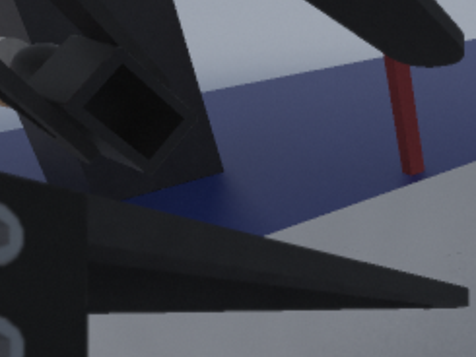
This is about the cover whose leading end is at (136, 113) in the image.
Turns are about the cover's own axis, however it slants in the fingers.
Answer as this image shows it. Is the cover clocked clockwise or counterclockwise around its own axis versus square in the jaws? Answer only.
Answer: counterclockwise

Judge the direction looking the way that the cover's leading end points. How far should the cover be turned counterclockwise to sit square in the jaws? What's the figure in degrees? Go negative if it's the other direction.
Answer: 4.6

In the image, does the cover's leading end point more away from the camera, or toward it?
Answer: toward
